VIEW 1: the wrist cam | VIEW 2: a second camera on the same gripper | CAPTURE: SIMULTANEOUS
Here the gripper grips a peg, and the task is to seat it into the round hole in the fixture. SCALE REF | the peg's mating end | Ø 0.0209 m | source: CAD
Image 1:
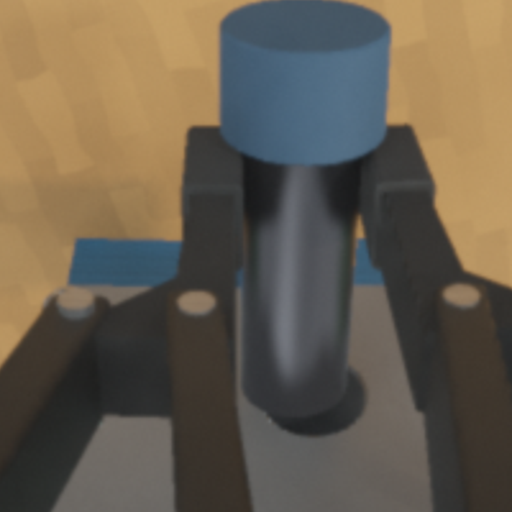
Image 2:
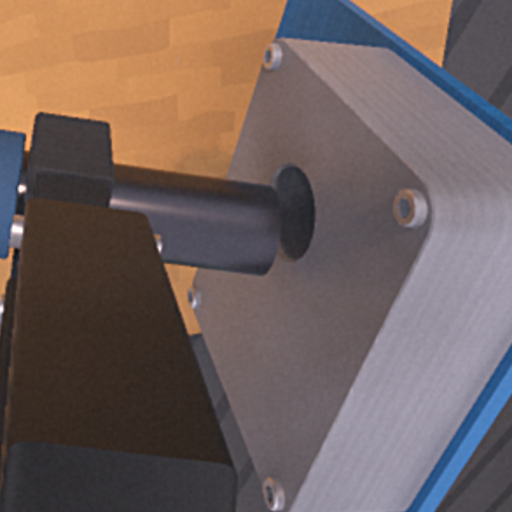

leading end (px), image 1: x=293, y=383
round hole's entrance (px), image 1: x=313, y=394
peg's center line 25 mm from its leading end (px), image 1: x=297, y=282
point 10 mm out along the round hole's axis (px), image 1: x=315, y=362
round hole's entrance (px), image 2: x=288, y=212
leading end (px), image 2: x=263, y=230
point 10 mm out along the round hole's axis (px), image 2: x=248, y=210
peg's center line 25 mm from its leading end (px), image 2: x=157, y=215
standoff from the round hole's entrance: 5.6 mm
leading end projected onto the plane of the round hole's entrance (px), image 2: x=285, y=230
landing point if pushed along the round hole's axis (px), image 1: x=292, y=400
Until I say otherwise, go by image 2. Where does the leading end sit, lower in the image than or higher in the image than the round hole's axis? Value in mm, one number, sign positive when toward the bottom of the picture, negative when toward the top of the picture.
4.3
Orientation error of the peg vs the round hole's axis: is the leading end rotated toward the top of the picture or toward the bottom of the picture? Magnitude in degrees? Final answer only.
down, 5.4°
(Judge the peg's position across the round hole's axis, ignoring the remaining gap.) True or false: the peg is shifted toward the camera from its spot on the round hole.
False
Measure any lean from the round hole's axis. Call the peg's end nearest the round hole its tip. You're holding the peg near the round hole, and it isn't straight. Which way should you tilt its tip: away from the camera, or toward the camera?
away
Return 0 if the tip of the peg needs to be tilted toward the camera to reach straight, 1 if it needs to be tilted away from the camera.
1
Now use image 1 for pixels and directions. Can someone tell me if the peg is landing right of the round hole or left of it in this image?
It's landing left of it.
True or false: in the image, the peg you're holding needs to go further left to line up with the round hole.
False
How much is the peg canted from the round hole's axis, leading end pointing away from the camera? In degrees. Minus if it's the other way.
-8.8
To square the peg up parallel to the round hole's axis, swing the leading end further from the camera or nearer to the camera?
further
